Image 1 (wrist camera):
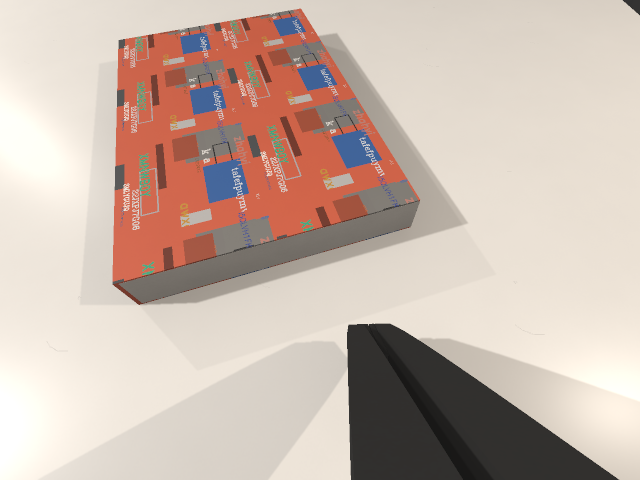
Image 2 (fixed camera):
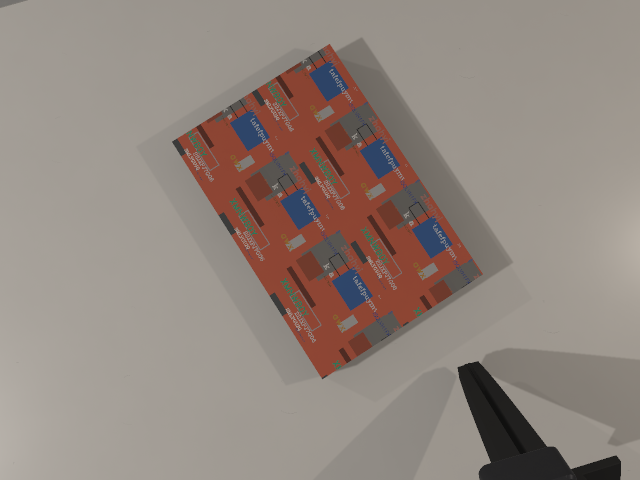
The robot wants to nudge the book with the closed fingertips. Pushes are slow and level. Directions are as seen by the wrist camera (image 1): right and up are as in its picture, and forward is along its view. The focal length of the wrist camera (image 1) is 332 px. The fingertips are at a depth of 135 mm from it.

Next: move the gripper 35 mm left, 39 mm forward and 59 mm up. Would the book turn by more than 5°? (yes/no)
no

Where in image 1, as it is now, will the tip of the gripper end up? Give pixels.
[291, 202]

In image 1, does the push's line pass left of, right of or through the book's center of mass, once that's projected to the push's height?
Through it
